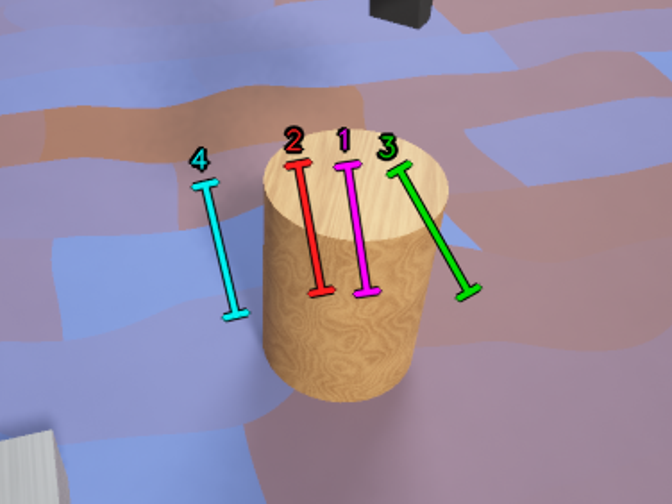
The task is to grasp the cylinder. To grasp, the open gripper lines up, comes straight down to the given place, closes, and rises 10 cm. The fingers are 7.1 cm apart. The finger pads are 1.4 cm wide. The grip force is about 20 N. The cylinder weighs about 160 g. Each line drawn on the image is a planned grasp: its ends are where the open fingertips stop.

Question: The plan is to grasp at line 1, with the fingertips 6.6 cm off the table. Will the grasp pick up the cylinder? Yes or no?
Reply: Yes
